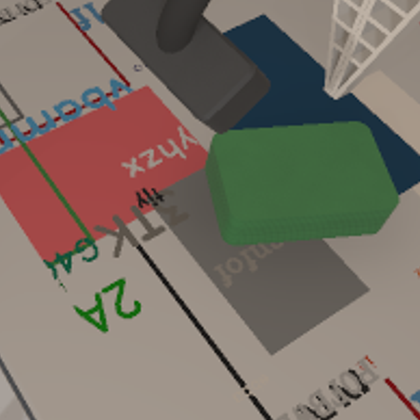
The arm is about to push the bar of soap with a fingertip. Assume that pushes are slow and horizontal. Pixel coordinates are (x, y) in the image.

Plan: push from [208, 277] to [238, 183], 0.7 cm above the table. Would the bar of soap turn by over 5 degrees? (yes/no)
yes
